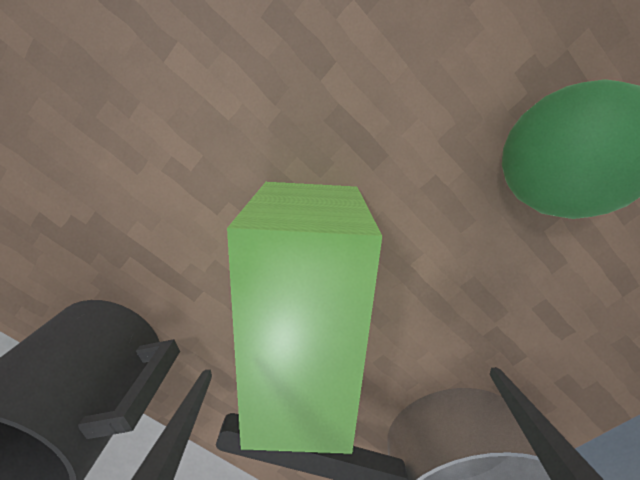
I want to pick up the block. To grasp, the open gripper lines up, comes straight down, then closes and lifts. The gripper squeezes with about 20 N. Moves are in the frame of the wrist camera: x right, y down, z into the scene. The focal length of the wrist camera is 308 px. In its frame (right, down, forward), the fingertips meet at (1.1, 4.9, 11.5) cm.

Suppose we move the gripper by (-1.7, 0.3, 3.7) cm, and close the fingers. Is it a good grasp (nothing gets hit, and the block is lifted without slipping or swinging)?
Yes.

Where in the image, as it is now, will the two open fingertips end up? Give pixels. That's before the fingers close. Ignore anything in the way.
(203, 346) and (414, 345)
